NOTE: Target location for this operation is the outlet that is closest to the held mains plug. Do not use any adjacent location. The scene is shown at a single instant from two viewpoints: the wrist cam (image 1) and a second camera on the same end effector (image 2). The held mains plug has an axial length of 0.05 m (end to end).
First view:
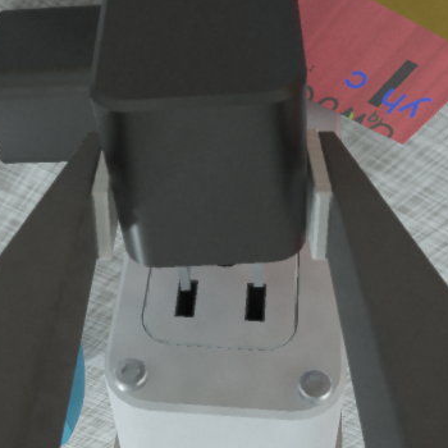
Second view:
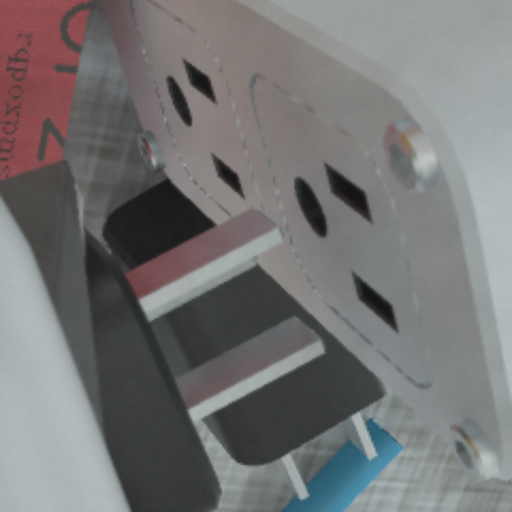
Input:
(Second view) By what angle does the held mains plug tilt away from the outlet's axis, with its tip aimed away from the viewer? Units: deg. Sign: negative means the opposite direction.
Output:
-1.6
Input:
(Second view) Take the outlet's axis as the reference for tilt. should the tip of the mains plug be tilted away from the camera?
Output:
yes
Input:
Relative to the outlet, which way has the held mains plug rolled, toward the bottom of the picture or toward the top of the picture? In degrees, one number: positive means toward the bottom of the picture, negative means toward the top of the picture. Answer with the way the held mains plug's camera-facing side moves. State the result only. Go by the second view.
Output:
-5.2
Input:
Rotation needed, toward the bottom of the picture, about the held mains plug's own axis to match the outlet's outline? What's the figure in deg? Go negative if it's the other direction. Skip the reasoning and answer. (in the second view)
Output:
5.2
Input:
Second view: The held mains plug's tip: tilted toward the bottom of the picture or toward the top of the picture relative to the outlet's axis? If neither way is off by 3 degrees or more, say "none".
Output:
none
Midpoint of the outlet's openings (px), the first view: [223, 277]
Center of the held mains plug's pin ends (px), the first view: [221, 252]
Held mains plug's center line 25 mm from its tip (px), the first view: [211, 154]
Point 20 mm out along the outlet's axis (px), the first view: [221, 206]
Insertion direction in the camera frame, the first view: [0.03, 0.69, 0.72]
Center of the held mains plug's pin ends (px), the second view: [270, 261]
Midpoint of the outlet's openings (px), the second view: [337, 228]
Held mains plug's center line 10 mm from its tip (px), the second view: [181, 308]
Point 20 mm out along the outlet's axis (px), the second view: [156, 314]
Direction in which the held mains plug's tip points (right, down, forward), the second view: [0.88, -0.46, 0.07]
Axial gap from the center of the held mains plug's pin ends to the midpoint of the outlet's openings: 7.5 mm
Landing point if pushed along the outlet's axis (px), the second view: [337, 229]
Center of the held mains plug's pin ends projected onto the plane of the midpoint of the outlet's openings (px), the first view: [222, 277]
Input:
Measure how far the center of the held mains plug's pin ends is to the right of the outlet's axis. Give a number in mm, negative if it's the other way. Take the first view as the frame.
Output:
-0.1
